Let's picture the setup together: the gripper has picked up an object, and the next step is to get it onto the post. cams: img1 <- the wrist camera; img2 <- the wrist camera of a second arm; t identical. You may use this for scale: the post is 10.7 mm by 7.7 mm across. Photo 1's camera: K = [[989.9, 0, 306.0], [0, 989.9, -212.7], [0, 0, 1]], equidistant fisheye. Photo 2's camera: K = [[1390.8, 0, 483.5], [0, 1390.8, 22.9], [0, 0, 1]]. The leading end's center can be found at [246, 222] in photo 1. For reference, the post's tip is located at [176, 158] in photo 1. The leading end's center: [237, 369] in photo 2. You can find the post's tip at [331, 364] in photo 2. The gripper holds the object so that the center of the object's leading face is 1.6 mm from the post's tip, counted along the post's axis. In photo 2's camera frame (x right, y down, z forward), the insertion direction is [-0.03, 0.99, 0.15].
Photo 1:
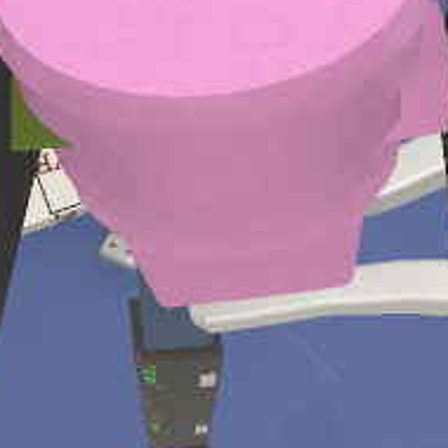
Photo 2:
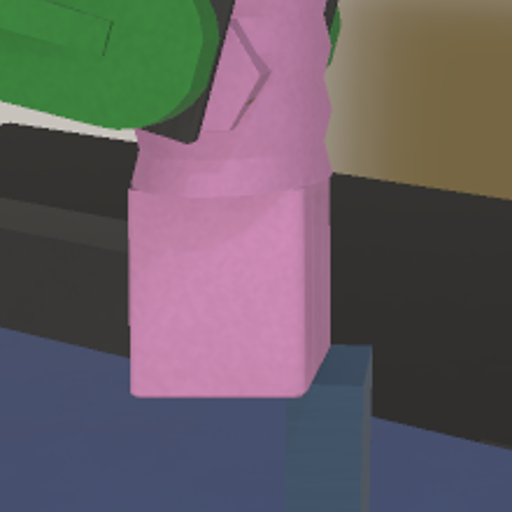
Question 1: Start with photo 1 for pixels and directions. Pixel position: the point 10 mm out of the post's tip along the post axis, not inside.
[177, 114]

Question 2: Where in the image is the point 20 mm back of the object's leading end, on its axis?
[233, 147]

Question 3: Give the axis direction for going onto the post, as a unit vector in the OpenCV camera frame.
[-0.11, 0.73, 0.68]

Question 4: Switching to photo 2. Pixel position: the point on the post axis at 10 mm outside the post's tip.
[332, 271]

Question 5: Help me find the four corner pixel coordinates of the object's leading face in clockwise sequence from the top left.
[178, 344], [332, 344], [304, 398], [127, 398]

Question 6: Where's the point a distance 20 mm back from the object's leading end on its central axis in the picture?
[234, 169]

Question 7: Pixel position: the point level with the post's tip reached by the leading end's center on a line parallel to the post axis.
[236, 385]

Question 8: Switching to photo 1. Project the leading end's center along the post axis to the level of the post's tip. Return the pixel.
[245, 227]

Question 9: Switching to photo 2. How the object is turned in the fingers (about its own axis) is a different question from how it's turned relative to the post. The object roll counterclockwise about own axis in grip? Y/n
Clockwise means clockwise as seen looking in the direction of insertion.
yes

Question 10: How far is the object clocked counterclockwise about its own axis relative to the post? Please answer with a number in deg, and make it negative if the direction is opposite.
-1

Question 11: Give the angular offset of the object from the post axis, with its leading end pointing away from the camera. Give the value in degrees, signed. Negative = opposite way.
-7

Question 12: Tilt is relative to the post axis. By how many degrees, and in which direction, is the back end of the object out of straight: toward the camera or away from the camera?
7°, away from the camera

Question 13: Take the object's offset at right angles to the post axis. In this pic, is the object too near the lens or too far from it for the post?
Too near

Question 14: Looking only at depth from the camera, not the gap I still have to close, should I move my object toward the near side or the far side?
Toward the far side.

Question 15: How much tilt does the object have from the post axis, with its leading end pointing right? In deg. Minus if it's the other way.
+1
